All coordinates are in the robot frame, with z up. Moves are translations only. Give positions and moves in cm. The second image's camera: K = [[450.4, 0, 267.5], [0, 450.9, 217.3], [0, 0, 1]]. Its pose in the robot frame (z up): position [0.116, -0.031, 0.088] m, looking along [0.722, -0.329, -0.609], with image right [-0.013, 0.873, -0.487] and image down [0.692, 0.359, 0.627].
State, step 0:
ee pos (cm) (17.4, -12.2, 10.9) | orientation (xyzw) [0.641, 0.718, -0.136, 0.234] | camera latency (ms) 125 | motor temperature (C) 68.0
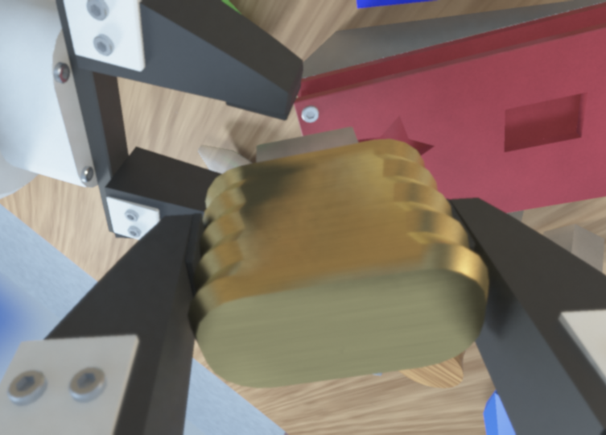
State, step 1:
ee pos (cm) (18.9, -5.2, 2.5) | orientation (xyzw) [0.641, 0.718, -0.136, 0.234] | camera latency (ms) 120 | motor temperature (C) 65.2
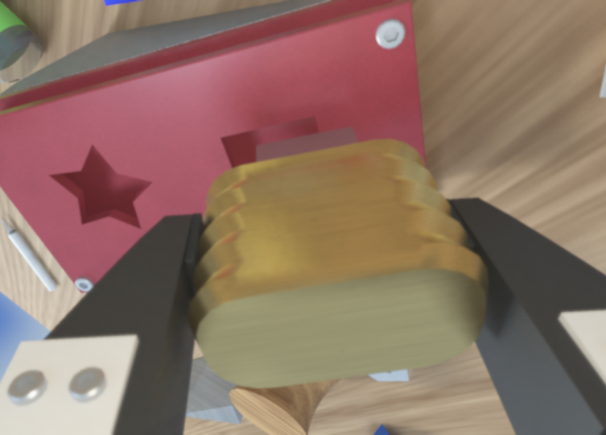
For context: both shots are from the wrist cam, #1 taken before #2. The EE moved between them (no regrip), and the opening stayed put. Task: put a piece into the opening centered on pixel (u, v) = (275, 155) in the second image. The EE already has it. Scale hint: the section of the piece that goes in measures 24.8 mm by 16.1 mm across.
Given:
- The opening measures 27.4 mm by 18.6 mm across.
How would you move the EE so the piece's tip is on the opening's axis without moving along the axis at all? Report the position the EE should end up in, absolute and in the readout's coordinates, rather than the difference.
(19.3, -6.0, 2.9)
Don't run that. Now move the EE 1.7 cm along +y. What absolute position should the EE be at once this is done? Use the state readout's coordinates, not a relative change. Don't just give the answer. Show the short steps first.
Now at (18.9, -5.2, 2.5)
Move by (0.0, 1.7, 0.0)
x: 18.9 + 0.0 = 18.9
y: -5.2 + 1.7 = -3.5
z: 2.5 + 0.0 = 2.5
Answer: (18.9, -3.5, 2.5)
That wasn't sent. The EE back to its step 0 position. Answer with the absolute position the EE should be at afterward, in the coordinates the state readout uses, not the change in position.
(17.4, -12.2, 10.9)
